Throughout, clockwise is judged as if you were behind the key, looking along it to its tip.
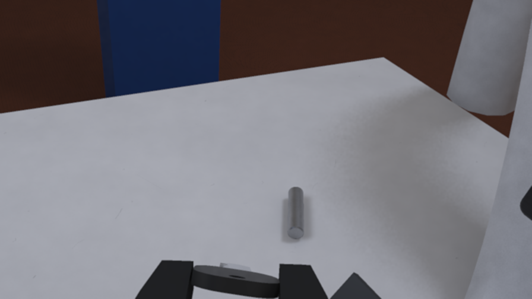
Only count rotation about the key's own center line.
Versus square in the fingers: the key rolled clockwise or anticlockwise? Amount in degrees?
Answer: Clockwise, 7 deg

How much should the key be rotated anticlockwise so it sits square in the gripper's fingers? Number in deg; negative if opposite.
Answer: 7
